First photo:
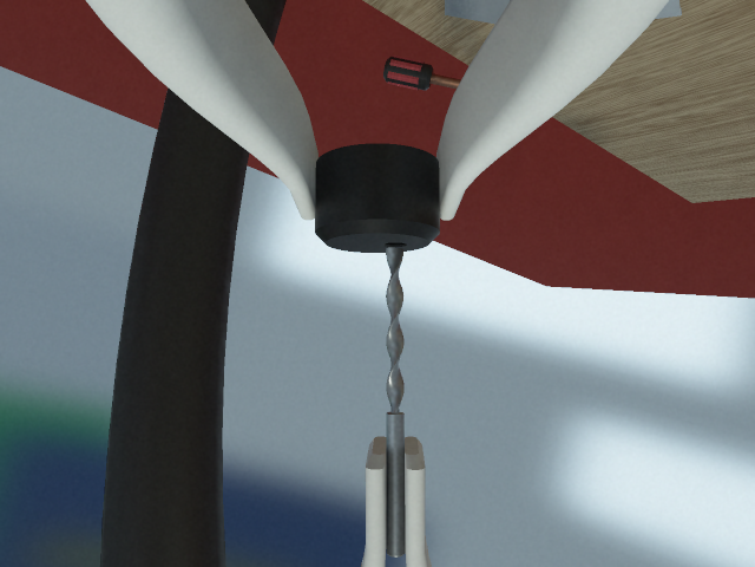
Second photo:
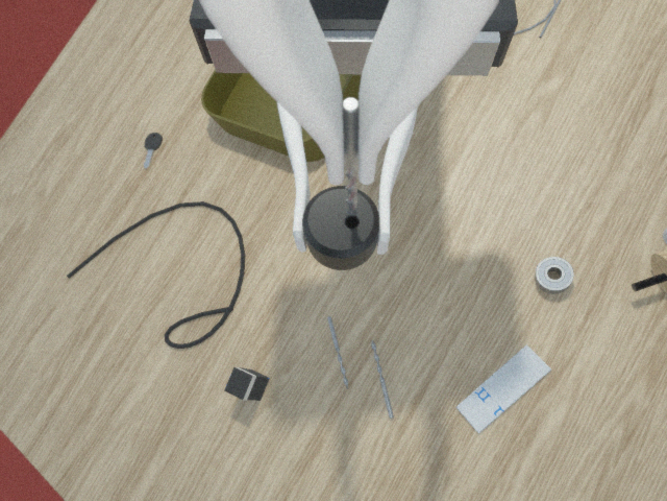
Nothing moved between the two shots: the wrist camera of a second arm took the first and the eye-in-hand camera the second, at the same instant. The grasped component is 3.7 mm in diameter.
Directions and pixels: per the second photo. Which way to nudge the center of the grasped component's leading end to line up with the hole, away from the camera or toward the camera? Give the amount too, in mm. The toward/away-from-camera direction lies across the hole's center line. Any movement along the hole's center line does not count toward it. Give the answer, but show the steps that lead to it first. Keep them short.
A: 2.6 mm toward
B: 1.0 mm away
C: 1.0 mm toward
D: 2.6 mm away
The second photo: leading end at [351, 213], hole at [351, 221]
The first photo: leading end at [394, 248], hole at [395, 244]
Let g be the gap along the axis, d the offset away from the second photo's camera, and s the offset to the right in the second photo
s ≈ -0.1 mm
In the second photo it looks 2.9 mm out along the axis: 0.36 g + 0.93 d = 2.9
In the first photo it looks 0.7 mm out along the axis: 0.98 g - 0.19 d = 0.7
Solving: g = 1.2 mm, d = 2.6 mm
Answer: A
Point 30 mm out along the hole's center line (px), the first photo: [395, 386]
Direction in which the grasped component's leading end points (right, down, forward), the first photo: [0.00, -0.99, 0.12]
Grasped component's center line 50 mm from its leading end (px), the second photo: [350, 131]
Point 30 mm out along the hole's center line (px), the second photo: [351, 182]
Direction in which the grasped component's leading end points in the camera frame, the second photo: [0.04, 0.31, 0.95]
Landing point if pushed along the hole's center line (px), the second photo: [351, 214]
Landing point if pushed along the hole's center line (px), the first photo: [394, 242]

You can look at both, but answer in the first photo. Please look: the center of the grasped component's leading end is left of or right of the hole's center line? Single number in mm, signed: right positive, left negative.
-0.1
